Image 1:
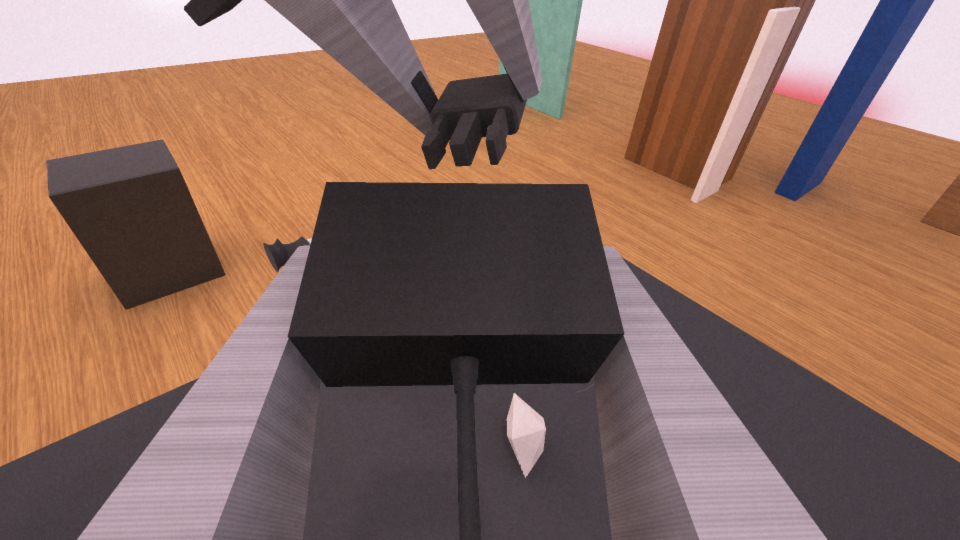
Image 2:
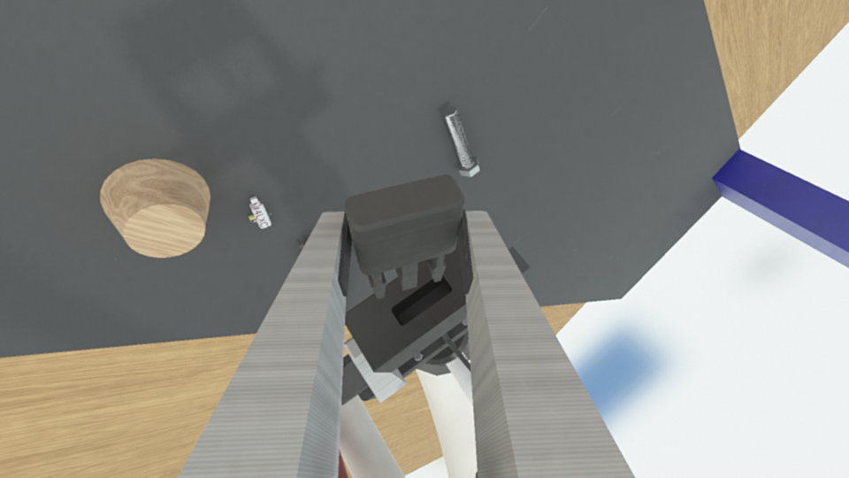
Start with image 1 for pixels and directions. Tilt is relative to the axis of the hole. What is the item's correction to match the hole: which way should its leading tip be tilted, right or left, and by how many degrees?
Right, 14 degrees
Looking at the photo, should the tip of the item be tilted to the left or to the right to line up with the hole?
To the right.
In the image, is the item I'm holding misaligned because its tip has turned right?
No
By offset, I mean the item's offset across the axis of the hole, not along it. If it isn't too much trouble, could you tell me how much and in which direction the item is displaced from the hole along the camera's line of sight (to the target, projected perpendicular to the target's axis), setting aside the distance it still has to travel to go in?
3.0 mm away from the camera
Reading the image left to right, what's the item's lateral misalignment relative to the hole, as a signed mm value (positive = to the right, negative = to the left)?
-0.9 mm
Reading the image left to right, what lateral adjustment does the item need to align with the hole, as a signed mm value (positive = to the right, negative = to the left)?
+0.9 mm
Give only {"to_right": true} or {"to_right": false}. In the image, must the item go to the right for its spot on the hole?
{"to_right": true}
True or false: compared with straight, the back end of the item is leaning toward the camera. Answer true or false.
false
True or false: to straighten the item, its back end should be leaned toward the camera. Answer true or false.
true
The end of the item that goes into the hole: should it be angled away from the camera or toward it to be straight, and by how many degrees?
Away from the camera, 7°
